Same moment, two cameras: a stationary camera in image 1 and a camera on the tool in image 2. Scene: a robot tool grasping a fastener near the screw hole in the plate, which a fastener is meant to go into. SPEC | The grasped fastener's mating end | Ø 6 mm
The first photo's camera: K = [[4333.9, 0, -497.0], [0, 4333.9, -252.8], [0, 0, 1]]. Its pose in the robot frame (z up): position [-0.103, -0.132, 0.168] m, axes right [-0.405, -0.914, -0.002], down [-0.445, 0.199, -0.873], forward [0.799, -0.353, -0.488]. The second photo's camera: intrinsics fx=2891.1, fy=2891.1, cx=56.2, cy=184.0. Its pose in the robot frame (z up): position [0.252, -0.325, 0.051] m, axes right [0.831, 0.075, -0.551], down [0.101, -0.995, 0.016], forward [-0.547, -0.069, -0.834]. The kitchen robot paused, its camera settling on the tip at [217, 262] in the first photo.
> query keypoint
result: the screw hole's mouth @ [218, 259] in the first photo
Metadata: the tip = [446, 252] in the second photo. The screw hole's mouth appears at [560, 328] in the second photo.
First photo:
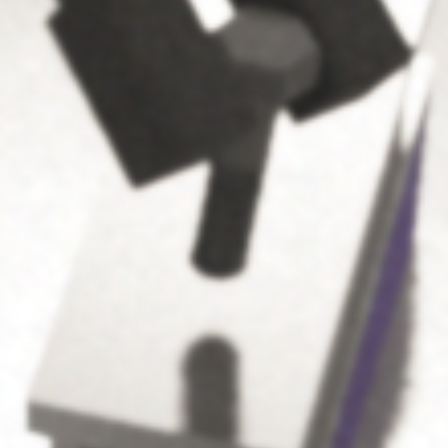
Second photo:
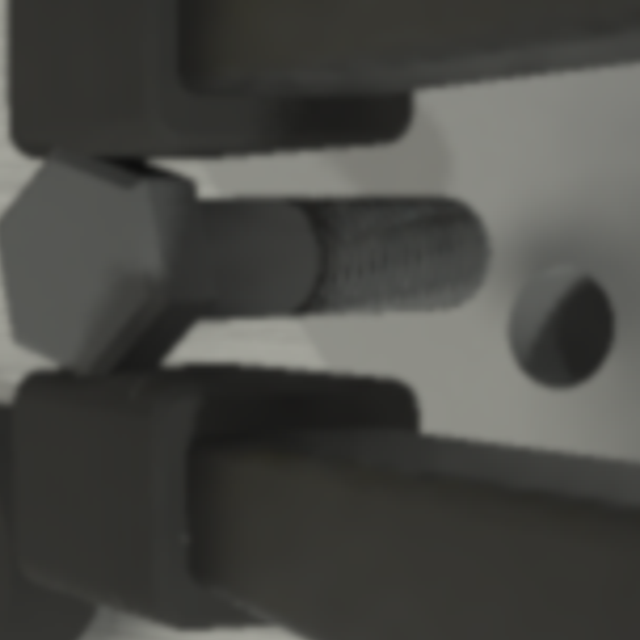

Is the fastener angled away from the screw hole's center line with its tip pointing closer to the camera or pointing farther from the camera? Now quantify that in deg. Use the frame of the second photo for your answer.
1.2° closer
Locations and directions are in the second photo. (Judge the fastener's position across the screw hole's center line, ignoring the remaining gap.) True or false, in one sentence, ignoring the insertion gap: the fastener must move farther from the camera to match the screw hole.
False, it must not move farther from the camera.
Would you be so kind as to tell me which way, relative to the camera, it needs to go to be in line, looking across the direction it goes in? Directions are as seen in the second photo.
Toward the camera
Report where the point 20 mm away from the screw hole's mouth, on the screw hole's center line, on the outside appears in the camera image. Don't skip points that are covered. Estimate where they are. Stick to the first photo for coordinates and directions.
[227, 114]
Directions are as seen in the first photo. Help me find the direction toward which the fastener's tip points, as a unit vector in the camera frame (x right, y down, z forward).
[-0.06, 0.80, 0.60]
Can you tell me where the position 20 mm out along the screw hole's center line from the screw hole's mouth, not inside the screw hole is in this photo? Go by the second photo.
[344, 294]
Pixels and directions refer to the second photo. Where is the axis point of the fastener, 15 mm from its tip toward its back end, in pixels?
[267, 257]
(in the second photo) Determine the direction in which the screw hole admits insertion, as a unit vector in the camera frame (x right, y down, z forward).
[0.64, 0.12, 0.76]
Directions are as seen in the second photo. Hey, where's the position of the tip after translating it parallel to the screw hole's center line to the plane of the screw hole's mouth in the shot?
[496, 261]
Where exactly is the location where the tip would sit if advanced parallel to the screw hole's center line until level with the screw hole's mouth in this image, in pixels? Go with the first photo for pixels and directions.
[215, 297]
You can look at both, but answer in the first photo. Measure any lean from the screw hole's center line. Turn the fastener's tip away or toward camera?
away
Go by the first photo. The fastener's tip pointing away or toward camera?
toward
